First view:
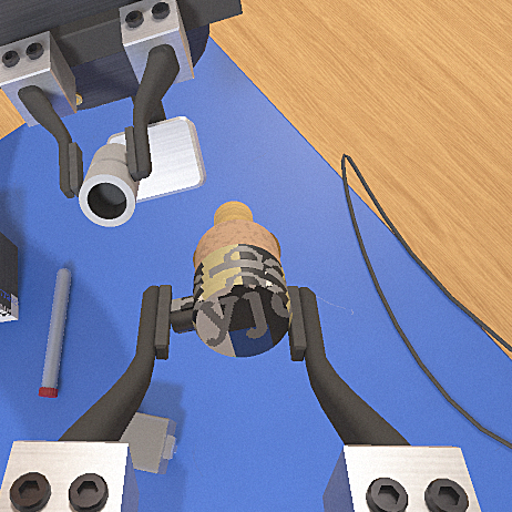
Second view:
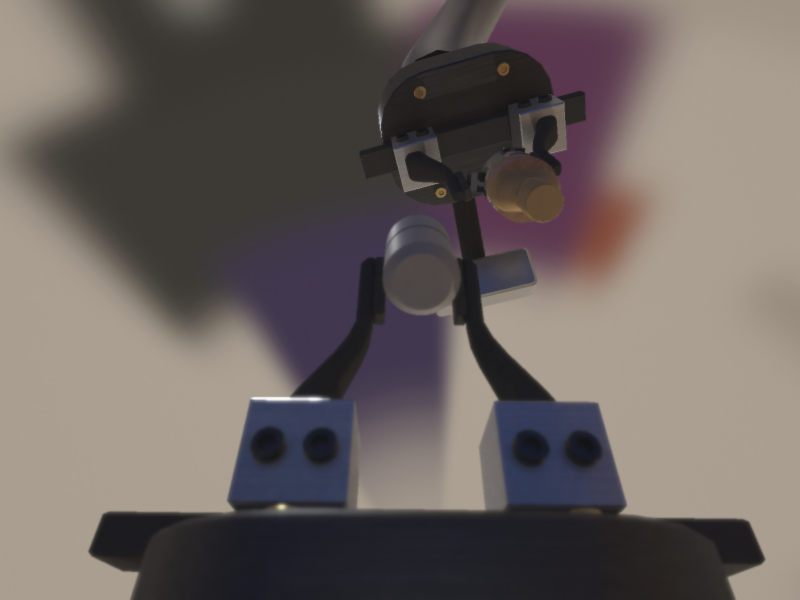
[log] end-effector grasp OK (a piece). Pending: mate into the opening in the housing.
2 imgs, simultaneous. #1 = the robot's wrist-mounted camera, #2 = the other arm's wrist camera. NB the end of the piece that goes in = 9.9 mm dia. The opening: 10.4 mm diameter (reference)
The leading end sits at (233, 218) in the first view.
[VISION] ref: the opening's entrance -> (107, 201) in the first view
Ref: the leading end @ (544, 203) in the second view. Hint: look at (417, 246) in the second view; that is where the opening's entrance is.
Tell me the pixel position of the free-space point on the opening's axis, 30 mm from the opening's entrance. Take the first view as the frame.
(90, 258)
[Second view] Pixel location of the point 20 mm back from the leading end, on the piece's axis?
(525, 190)
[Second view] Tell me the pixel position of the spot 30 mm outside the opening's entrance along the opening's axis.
(414, 218)
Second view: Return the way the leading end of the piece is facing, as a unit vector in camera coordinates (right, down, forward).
[0.01, 0.38, -0.93]
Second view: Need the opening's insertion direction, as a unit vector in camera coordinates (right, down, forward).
[0.00, 0.38, -0.93]
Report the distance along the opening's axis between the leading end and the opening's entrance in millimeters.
10.8 mm
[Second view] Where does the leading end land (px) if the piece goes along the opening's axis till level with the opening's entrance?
(557, 212)
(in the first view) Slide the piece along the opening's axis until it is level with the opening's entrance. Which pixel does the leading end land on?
(230, 199)
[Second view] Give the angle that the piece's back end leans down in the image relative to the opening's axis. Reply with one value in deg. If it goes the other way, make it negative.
-0.1
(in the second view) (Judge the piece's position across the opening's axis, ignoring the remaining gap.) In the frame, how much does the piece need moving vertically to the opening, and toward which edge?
8.1 mm, toward the bottom edge
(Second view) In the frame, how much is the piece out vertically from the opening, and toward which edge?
8.1 mm, toward the top edge
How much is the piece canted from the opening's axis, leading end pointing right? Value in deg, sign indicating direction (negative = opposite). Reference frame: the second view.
0.9
